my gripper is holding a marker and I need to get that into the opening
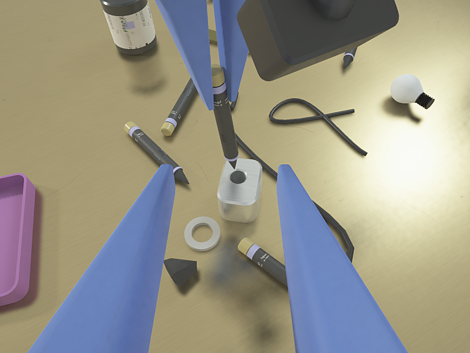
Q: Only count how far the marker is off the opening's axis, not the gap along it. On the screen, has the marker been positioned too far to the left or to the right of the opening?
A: It has been positioned too far to the left.
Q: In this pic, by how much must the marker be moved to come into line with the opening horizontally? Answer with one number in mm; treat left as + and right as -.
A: -2.8 mm
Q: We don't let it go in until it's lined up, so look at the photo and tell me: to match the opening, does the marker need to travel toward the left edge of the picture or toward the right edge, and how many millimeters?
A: Toward the right edge, 2.8 mm
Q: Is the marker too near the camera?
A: No
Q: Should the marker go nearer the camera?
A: Yes
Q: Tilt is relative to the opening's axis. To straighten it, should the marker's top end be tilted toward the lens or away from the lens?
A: Toward the lens, 2.9 degrees.
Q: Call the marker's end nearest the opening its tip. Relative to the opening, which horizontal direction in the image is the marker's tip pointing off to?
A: Right
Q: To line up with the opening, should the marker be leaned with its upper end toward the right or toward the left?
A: Its upper end should be leaned toward the right.
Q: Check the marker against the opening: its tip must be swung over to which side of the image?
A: Left
